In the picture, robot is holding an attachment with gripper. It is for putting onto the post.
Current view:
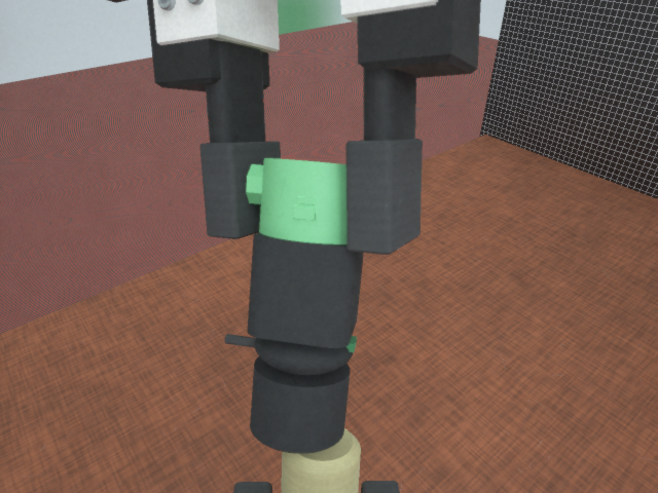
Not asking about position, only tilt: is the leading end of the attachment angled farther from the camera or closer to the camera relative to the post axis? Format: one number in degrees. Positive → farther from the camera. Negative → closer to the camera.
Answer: -5

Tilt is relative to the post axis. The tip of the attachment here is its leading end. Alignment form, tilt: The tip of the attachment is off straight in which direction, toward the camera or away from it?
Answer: The tip is off straight by 5° toward the camera.

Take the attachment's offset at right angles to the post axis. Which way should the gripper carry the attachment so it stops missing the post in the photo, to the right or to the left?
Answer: It should carry it to the right.

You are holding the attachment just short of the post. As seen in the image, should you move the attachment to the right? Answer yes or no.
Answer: Yes

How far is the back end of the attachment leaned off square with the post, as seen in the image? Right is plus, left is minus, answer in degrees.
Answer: 3°

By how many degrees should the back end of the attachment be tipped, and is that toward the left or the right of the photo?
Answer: 3°, toward the left.

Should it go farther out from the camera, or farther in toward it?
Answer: Farther in toward the camera, 3.1 mm.

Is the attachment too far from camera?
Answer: Yes
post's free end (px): (321, 439)
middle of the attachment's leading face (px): (297, 426)
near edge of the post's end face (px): (321, 460)
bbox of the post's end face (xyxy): [290, 421, 352, 460]
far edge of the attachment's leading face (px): (299, 404)
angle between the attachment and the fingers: 8 degrees
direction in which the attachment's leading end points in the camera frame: [-0.09, 0.99, 0.15]
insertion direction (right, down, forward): [-0.04, 0.97, 0.23]
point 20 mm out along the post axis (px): (325, 363)
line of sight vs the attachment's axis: 60 degrees
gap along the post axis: 1.3 mm
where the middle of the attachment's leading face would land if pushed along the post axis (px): (297, 431)
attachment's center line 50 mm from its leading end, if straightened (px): (303, 226)
